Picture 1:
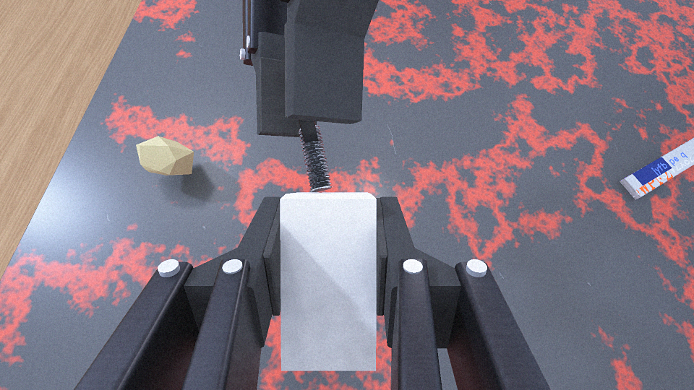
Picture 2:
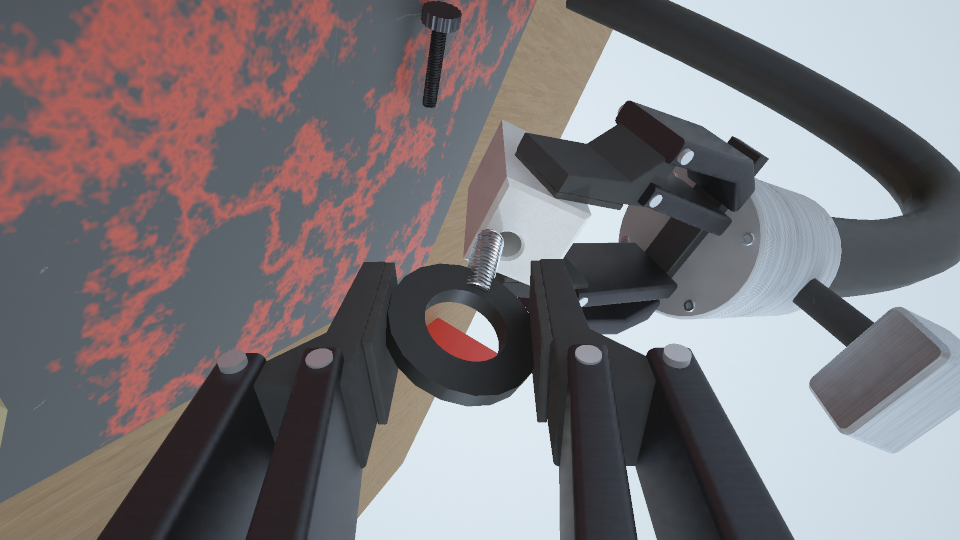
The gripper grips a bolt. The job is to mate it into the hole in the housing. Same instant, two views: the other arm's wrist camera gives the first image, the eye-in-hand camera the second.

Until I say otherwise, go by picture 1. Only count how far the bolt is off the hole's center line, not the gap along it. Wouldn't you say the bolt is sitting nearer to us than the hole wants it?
No
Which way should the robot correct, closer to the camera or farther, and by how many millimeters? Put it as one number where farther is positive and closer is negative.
-5 mm
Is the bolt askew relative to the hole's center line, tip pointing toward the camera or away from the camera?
toward
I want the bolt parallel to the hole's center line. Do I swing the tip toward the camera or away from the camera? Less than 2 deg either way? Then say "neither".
away
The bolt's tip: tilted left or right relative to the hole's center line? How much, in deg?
11 deg right
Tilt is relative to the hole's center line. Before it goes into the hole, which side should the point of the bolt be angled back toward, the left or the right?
It should be angled back toward the left.
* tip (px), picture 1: (321, 189)
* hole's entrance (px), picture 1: (319, 192)
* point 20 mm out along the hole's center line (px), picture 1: (319, 133)
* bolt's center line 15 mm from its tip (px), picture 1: (313, 148)
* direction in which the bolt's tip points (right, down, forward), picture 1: [0.20, 0.98, -0.08]
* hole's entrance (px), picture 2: (506, 245)
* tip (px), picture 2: (490, 239)
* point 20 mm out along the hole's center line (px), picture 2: (509, 286)
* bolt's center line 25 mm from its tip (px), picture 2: (471, 301)
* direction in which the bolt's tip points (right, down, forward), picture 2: [0.19, -0.65, 0.74]
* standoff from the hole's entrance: 0.1 cm
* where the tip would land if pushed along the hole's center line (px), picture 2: (490, 238)
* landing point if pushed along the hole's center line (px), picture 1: (321, 192)
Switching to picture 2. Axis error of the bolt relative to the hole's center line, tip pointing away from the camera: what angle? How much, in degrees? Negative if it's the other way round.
-7
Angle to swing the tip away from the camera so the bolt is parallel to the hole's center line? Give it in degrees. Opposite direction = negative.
+7
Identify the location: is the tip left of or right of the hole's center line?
left
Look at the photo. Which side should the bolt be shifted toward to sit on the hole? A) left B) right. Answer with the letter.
B
